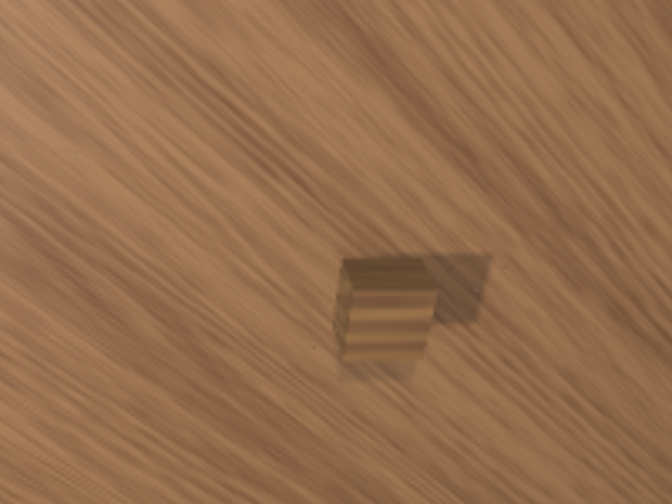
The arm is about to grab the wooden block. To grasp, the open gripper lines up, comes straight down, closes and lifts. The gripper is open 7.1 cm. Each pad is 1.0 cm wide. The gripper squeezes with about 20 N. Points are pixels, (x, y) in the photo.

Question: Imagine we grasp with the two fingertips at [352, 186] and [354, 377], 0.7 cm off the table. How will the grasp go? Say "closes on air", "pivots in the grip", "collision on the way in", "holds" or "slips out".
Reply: holds
